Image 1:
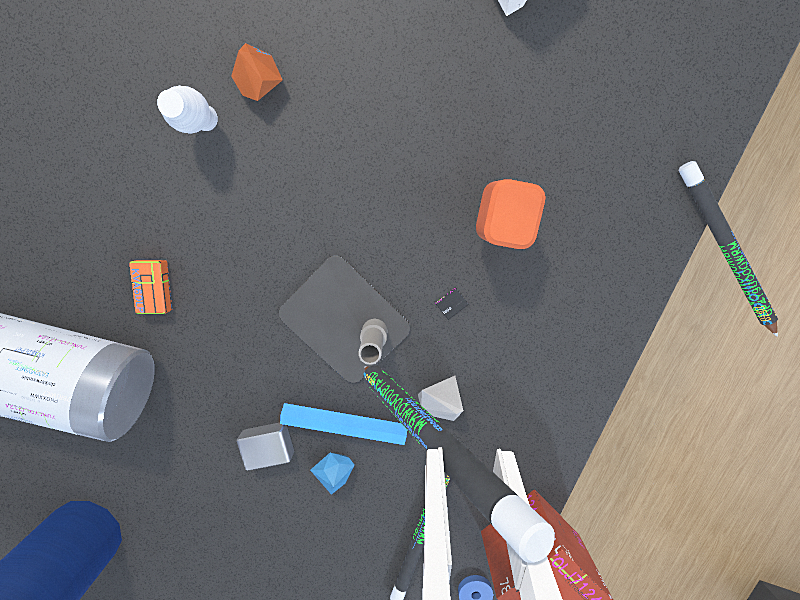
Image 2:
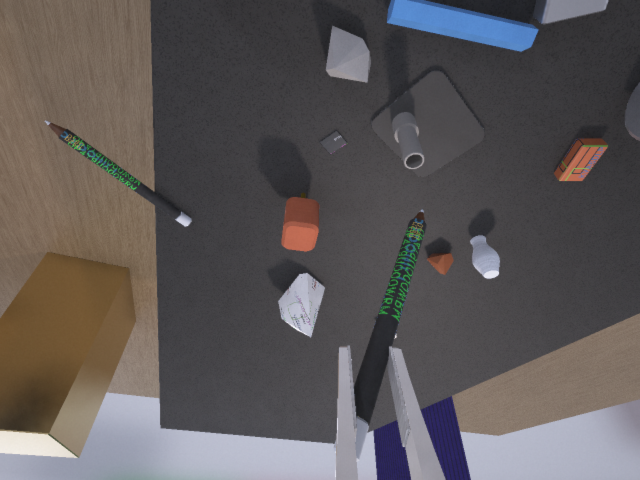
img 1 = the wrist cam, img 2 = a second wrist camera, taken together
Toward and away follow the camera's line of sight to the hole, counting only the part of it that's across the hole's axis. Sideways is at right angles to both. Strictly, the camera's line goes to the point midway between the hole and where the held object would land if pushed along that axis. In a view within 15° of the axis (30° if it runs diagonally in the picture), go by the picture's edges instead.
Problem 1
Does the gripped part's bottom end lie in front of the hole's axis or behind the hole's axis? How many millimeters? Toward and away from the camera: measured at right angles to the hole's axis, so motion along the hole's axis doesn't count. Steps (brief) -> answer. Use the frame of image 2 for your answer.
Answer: Image 2: leading end at (422,209), hole at (414,161)
Image 1: leading end at (365,367), hole at (369,354)
Let g be the gap along the axis, d the offset away from image 2's camera, and s the offset to the right in image 2
s ≈ -3.2 mm
In image 2 it looks 30.1 mm out along the axis: 0.62 g + 0.79 d + 0.01 s = 30.1
In image 1 it looks 7.2 mm out along the axis: 0.33 g - 0.77 d + 0.54 s = 7.2
Solving: g = 41.0 mm, d = 6.0 mm
=> behind, 6.0 mm
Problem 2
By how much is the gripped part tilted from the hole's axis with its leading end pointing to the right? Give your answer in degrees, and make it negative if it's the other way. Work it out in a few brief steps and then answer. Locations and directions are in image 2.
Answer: Leading end at (422,209)
50 mm back along its center line: (403,271)
If it were straight, that would be at (439,276)
The difference has a component of 34.2 px to the left
At about 1.95 px/mm, that's 34.2 / 1.95 = 17.5 mm
Its tail end leans asin(17.5 / 50) = 20° that way, so its leading end points to the right
=> 20
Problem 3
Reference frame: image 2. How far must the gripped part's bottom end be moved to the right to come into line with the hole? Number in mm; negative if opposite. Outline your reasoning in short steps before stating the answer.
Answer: Leading end at (422,209), hole at (414,161)
Gap along the axis ≈ 41.1 mm
Pushed straight in, it lands at (411,169)
Its miss has a component of 4.8 px to the left
Scale that way ≈ 1.51 px/mm
Offset = 4.8 / 1.51 = 3.2 mm
=> 3.2
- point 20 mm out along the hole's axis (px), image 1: (367,365)
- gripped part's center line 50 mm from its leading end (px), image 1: (400,403)
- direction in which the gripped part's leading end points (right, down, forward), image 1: [-0.37, -0.17, 0.92]
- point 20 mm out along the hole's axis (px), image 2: (419,179)
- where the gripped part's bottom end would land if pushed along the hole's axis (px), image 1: (370,343)
